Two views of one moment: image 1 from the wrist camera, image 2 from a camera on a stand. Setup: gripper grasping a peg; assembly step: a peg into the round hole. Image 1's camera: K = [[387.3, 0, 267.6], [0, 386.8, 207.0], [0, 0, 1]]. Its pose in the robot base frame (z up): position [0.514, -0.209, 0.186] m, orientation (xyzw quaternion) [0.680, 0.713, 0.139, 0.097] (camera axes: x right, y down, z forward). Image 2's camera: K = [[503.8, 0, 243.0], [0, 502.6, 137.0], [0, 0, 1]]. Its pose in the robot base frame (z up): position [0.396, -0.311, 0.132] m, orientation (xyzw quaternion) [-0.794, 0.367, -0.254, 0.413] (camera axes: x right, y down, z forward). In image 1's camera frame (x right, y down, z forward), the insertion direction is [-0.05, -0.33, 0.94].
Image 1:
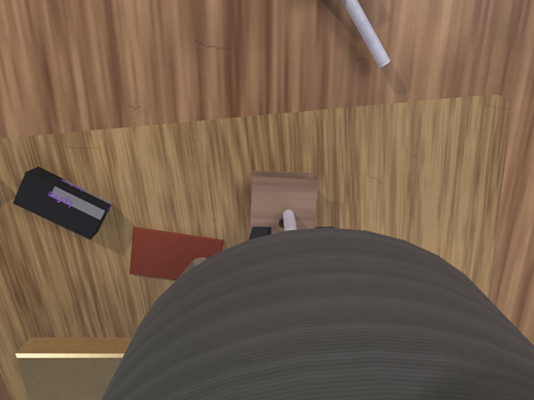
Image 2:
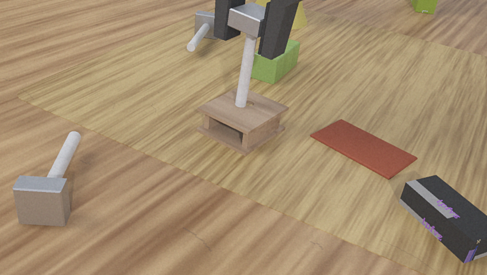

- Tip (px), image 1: [288, 214]
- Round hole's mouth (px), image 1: [284, 223]
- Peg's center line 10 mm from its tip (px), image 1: [289, 222]
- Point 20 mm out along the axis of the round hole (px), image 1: [288, 240]
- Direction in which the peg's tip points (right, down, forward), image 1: [0.00, -0.34, 0.94]
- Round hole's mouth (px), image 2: [248, 103]
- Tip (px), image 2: [240, 104]
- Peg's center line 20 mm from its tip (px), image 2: [246, 68]
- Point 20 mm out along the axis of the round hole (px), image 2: [252, 66]
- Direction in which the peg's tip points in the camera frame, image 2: [-0.15, 0.82, 0.55]
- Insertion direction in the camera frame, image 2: [-0.10, 0.84, 0.53]
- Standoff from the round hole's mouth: 0.0003 m
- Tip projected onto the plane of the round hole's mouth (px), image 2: [240, 105]
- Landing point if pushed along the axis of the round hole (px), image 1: [288, 214]
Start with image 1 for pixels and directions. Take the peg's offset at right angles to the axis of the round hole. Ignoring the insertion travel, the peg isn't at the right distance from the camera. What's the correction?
Move it farther from the camera.
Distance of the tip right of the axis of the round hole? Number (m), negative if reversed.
0.0029
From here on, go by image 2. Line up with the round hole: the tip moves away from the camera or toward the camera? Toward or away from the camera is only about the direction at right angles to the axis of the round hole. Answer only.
Away
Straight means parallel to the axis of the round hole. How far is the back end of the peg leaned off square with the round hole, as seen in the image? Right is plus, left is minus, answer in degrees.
3°
